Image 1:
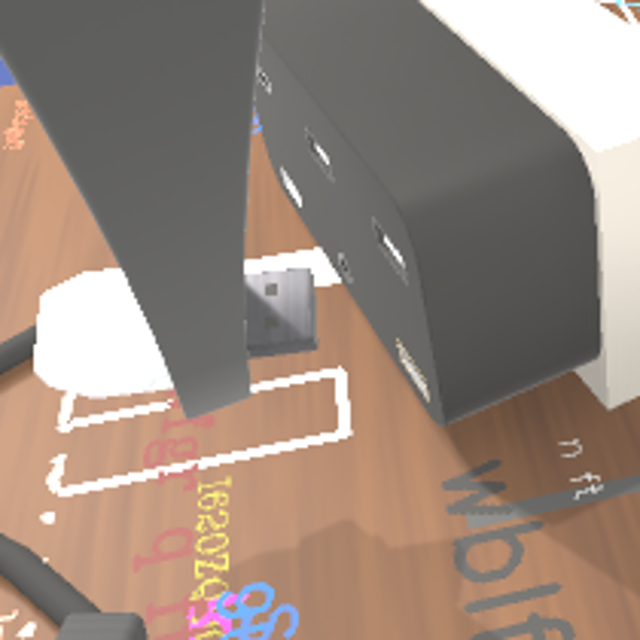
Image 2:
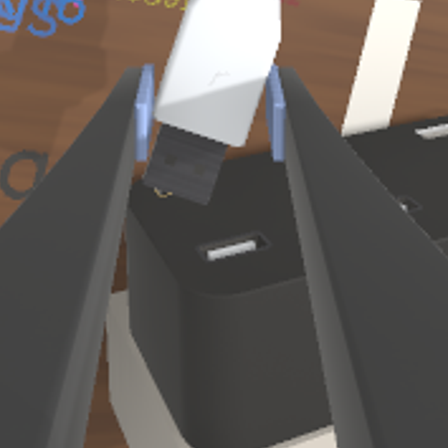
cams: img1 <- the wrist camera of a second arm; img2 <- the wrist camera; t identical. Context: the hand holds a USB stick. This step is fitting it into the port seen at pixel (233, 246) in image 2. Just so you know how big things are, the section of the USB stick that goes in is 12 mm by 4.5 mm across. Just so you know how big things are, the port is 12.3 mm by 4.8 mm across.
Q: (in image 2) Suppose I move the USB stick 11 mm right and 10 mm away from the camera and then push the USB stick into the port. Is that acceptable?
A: No. Swing the USB stick's tail end 20° left and 7° towards the camera, pivoting on its leading end. Twist it 22° counterclockwise, as seen from its tail end. Then make that move, and guide it straight in.
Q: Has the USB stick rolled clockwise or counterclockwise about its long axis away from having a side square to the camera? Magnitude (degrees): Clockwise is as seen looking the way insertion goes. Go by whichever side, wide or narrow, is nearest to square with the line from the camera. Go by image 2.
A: Counterclockwise, 5°
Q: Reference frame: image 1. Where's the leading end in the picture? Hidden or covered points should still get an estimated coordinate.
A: (314, 307)
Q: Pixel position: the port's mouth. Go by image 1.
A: (390, 250)
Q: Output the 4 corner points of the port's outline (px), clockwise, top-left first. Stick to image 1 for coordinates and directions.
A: (373, 220), (402, 258), (406, 282), (378, 243)
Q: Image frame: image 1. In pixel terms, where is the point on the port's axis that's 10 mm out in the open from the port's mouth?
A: (332, 271)
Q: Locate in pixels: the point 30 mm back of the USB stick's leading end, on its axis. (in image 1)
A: (104, 333)
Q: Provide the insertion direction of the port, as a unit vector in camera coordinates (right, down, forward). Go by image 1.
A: [0.87, -0.34, 0.37]
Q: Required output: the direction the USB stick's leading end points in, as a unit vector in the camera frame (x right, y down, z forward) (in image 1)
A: [0.99, -0.12, 0.09]
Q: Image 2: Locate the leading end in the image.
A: (174, 191)
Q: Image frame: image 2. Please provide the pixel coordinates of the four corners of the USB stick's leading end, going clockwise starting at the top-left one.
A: (143, 176), (206, 197), (207, 206), (141, 184)
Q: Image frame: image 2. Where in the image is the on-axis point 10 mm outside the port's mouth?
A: (232, 197)
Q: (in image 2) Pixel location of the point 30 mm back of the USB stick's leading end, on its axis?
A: (229, 30)
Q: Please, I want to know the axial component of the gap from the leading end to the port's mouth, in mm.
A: 17 mm
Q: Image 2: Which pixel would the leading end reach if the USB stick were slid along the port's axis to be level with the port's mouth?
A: (177, 277)
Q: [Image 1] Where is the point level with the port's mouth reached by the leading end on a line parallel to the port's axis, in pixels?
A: (418, 268)
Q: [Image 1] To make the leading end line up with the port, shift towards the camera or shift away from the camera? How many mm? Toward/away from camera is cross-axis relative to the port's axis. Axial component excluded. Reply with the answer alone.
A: Away, 14 mm
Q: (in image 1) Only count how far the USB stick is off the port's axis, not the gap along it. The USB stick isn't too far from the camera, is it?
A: No, it isn't.
